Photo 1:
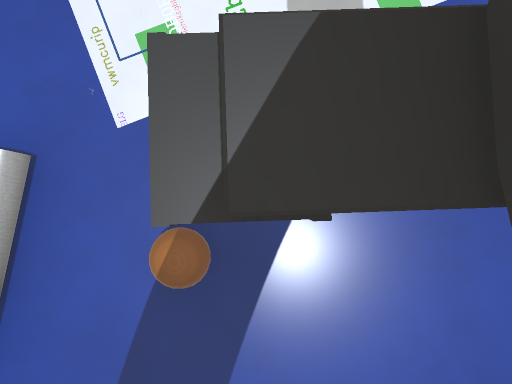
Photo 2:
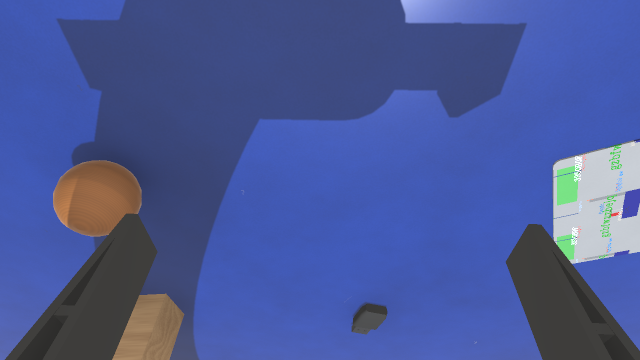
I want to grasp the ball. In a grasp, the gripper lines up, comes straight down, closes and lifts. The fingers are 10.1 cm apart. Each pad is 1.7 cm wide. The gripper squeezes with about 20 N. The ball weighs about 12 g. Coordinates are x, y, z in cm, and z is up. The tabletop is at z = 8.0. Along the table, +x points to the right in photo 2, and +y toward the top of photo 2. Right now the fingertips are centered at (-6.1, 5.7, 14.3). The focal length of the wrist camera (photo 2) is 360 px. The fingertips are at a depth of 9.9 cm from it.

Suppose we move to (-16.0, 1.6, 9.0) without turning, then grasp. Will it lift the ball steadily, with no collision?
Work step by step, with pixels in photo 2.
Open fingertips: (13, 193) and (225, 198)
Their height above the table: 1.0 cm
Way in: clear.
The fingers overlap it by 2.4 cm from their tips.
Width at the pads: 3.3 cm
Once gripped, the pads press on it head-on.
Weight: about 12 g
Center of mass: (99, 198), 0.6 cm horizontally from the middle of where it's gripped
The pads can hold that.
Answer: Yes
